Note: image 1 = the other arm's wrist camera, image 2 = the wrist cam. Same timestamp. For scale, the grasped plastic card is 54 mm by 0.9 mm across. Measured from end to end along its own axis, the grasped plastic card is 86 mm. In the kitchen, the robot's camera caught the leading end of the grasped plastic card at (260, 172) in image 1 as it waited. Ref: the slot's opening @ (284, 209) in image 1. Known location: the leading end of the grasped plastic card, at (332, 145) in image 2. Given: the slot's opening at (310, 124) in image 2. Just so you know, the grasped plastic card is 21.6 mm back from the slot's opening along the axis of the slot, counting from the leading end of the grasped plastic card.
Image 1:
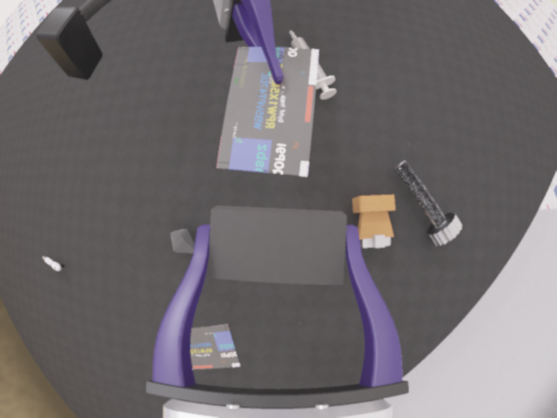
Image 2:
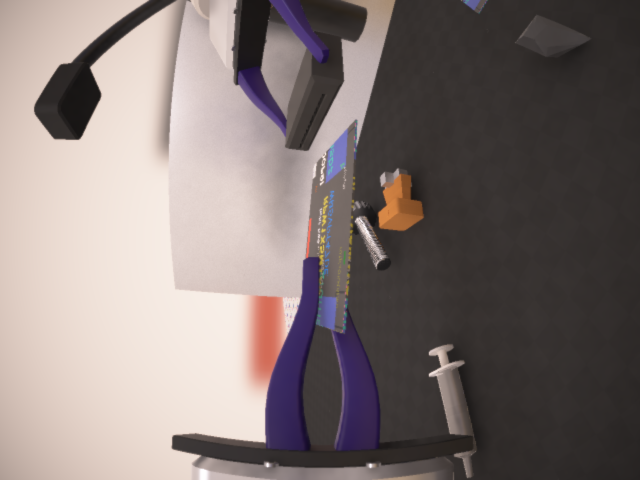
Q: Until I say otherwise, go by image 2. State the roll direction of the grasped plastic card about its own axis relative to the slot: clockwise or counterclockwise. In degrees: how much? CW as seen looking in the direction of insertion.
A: 4 deg clockwise

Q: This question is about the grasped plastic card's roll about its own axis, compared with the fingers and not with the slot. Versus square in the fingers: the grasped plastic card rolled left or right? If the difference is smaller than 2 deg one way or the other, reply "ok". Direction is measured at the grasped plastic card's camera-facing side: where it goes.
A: right

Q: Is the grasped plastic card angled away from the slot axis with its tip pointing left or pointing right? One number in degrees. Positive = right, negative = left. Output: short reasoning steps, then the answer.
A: Tip at (332, 145)
50 mm back along its center line: (324, 244)
If it were straight, that would be at (333, 243)
The difference has a component of 8.8 px left
At about 2.24 px/mm, that's 8.8 / 2.24 = 3.9 mm
Its tail end leans asin(3.9 / 50) = 4° that way, so its tip points right
Final answer: 4

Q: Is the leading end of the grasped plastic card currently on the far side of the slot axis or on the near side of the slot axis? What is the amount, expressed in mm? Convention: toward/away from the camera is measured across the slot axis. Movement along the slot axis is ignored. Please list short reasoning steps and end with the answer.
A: Image 2: tip at (332, 145), slot at (310, 124)
Image 1: tip at (260, 172), slot at (284, 209)
Let g be the gap along the axis, d the offset away from image 2's camera, and s the offset to the right in image 2
s ≈ 11.5 mm
In image 2 it looks 10.2 mm out along the axis: 0.81 g + 0.58 d - 0.02 s = 10.2
In image 1 it looks -14.8 mm across the axis (right is positive): 0.96 d - 0.27 s = -14.8
Solving: g = 21.6 mm, d = -12.2 mm
Final answer: 12.2 mm to the near side

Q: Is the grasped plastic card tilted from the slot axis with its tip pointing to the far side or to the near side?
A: near side
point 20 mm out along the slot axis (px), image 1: (286, 173)
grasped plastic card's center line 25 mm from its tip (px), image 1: (265, 130)
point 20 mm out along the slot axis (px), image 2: (310, 154)
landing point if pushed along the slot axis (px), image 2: (331, 111)
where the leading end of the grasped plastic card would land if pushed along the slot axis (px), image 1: (258, 209)

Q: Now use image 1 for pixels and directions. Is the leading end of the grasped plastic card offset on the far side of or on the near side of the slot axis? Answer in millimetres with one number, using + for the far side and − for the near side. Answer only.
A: 8.5

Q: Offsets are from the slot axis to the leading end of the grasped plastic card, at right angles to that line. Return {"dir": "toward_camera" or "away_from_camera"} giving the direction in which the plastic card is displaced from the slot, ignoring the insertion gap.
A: {"dir": "away_from_camera"}
